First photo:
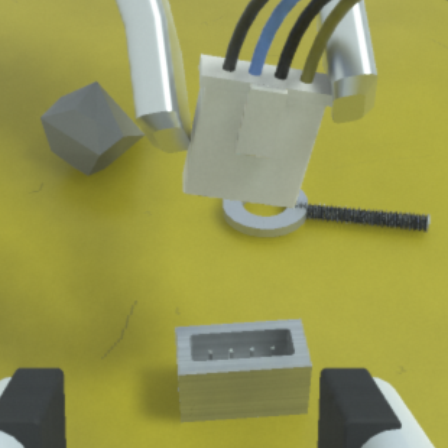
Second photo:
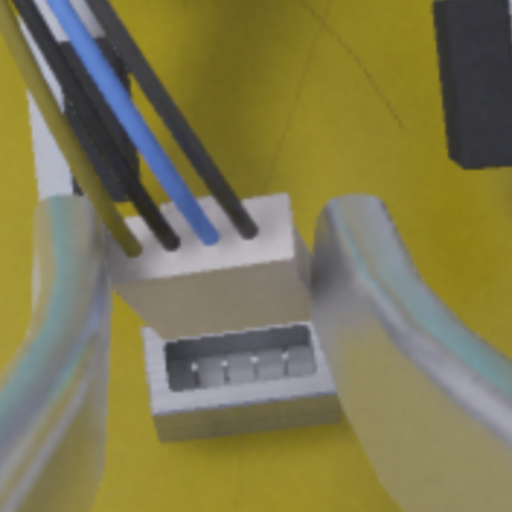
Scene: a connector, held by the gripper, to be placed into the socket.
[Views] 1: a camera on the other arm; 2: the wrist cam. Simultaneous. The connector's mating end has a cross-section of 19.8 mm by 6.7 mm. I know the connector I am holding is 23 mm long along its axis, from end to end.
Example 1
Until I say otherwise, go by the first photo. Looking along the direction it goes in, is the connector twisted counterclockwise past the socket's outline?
No.

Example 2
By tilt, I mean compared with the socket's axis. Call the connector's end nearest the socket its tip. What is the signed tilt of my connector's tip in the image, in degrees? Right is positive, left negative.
-11°

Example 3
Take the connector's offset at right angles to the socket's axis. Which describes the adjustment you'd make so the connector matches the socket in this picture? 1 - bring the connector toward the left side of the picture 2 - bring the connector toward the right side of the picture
2

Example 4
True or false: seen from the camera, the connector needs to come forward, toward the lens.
True

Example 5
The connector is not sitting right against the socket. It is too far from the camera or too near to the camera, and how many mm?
Too far from the camera, by 4.3 mm.

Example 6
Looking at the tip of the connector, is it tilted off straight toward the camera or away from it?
Toward

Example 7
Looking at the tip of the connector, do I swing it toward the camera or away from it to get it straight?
Away
